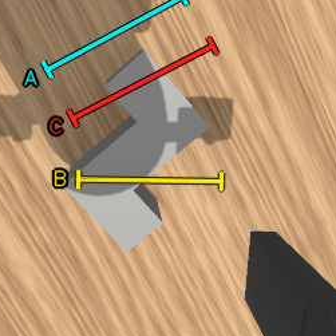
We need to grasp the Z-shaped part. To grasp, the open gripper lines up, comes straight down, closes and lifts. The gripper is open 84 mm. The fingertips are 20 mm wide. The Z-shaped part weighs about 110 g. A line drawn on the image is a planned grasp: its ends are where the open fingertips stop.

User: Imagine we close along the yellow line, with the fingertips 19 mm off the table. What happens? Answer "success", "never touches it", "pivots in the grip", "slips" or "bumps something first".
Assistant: bumps something first
